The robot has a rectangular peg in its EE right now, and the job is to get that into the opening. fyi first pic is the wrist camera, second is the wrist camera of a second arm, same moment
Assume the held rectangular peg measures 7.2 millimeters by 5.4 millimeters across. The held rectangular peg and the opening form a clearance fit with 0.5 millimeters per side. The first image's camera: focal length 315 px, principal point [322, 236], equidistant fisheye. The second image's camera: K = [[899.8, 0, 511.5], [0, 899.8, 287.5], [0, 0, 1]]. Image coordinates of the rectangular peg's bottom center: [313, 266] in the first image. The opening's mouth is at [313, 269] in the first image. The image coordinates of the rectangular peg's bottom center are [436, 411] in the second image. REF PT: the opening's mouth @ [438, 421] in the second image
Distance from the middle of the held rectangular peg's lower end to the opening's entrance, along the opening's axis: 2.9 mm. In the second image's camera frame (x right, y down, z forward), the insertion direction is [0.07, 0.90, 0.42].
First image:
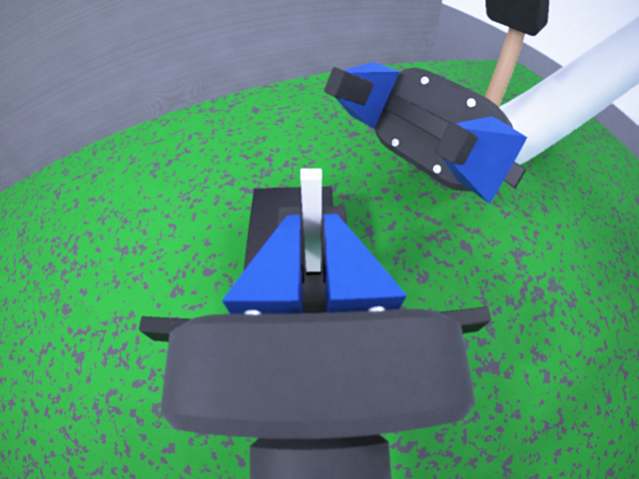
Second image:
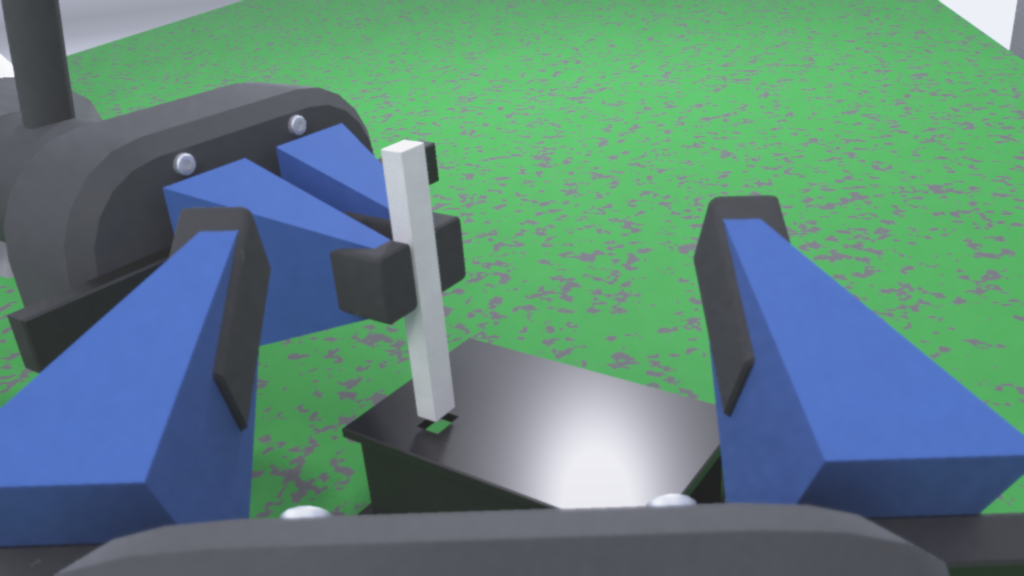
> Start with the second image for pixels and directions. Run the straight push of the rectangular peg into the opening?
Yes. It's lined up and straight, so push it straight in.

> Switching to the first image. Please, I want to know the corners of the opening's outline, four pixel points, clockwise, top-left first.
[305, 264], [321, 264], [321, 274], [305, 275]

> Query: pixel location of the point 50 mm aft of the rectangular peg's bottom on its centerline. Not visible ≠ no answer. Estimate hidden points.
[311, 201]

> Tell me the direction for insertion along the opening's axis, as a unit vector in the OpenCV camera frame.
[-0.01, 0.59, 0.81]

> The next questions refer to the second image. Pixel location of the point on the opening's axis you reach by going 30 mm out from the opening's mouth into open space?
[423, 307]

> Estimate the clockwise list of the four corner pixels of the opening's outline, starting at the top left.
[416, 426], [438, 409], [459, 416], [437, 433]

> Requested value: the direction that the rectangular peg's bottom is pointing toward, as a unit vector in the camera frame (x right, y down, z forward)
[0.07, 0.90, 0.42]

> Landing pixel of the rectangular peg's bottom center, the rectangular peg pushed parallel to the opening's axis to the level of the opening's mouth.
[437, 421]

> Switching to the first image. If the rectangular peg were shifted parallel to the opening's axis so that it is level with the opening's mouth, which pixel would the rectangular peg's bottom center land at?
[313, 269]
